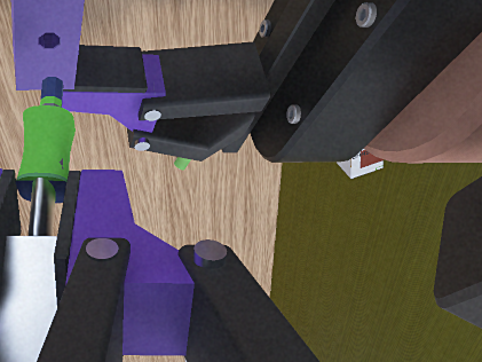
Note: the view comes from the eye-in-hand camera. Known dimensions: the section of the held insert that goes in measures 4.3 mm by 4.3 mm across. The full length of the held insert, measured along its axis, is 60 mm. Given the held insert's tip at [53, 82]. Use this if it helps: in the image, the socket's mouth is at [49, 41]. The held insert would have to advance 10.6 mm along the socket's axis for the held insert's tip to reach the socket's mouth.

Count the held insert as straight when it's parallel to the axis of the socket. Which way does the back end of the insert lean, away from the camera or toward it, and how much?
Away from the camera, 5 degrees.

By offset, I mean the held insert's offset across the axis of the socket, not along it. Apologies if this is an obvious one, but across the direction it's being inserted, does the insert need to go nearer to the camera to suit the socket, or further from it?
nearer

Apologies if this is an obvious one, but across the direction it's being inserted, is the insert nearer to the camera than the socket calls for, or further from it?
further

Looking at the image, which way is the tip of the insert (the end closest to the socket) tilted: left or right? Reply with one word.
right
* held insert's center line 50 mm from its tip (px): [33, 322]
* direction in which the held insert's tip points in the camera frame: [0.01, -0.91, 0.41]
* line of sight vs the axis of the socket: 45 degrees
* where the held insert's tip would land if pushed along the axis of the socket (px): [48, 46]
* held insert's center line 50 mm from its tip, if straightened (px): [80, 313]
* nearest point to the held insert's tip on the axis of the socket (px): [53, 77]
